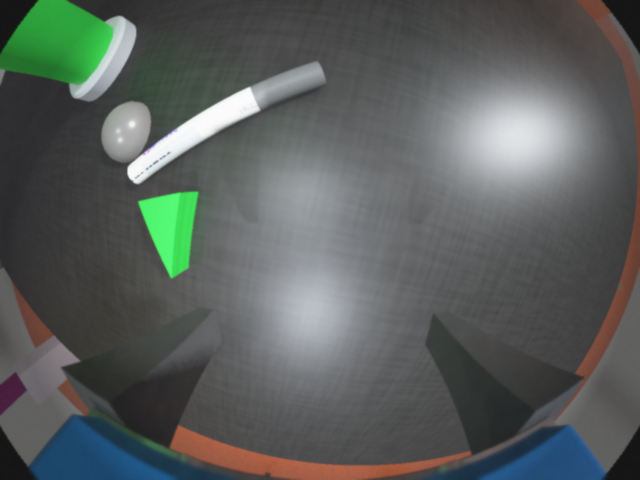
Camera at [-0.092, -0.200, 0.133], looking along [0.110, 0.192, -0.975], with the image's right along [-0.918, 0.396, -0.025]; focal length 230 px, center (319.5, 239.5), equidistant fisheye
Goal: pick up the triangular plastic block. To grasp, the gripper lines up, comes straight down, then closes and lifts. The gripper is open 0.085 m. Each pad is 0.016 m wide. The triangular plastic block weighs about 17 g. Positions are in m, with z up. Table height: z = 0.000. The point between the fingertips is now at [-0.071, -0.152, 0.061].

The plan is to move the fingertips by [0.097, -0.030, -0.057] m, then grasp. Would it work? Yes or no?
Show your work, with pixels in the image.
Open fingertips: [142, 281] and [234, 291]
Their height above the table: 0.005 m
Way in: clear.
Between the pads: nothing. They close 0.005 m to the side of it.
Answer: No

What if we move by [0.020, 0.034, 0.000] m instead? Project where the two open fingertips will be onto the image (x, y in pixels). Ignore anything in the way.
[226, 387] and [399, 393]

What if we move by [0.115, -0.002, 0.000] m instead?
[104, 351] and [201, 387]

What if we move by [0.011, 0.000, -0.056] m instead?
[240, 282] and [377, 285]

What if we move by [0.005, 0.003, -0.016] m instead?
[226, 315] and [407, 320]

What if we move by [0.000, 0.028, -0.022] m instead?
[263, 344] and [422, 343]

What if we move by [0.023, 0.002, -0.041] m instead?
[219, 299] and [364, 305]

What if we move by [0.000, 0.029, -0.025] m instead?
[266, 343] and [420, 341]

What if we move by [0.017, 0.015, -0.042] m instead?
[238, 314] and [380, 319]
